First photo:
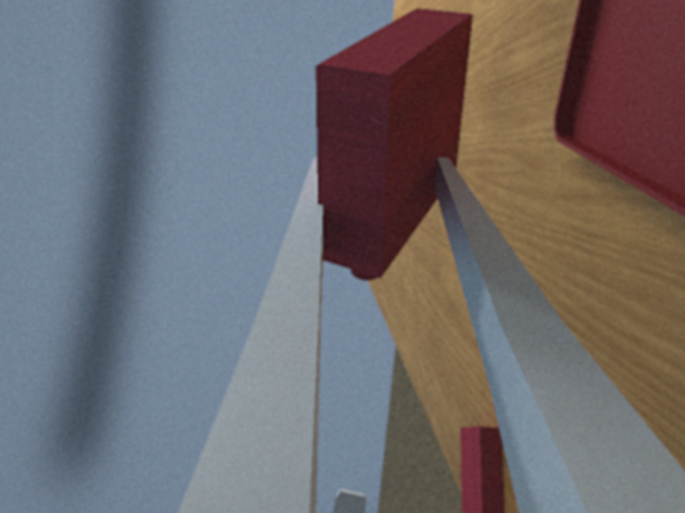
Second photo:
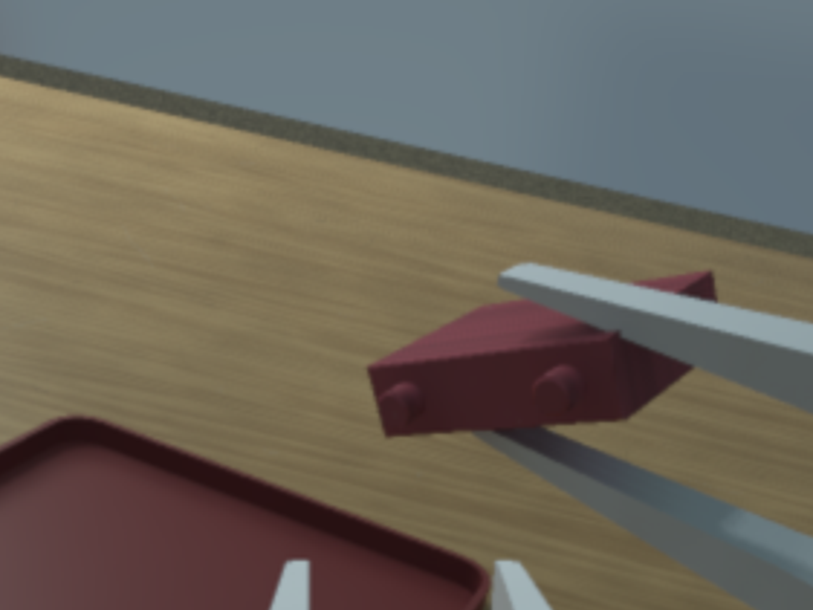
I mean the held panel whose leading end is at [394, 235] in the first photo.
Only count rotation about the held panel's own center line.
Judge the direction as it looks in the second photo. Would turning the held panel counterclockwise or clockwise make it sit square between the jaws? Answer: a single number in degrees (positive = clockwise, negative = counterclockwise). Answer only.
27.0
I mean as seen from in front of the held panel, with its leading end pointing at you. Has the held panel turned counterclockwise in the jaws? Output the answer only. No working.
Yes
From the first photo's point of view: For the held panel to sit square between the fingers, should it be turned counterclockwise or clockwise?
Counterclockwise
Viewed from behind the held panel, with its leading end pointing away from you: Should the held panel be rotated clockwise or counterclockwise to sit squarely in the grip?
Counterclockwise
